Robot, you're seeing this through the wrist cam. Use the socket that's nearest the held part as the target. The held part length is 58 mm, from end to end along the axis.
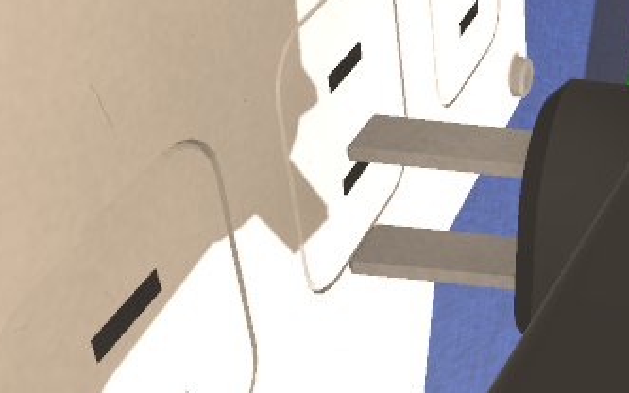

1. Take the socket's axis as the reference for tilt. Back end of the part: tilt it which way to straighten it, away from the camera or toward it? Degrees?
Toward the camera, 4°

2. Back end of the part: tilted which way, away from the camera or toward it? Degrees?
Away from the camera, 4°

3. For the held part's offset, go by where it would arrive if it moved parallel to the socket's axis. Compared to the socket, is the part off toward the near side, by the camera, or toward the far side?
Toward the near side, 3.9 mm.

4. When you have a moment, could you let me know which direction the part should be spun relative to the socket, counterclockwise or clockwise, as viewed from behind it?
Counterclockwise

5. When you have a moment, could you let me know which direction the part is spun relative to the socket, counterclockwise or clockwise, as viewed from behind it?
Clockwise

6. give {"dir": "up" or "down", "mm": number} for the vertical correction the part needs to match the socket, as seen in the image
{"dir": "up", "mm": 7.1}

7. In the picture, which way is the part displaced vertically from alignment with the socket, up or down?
Down

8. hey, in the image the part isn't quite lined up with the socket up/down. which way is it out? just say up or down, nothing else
down
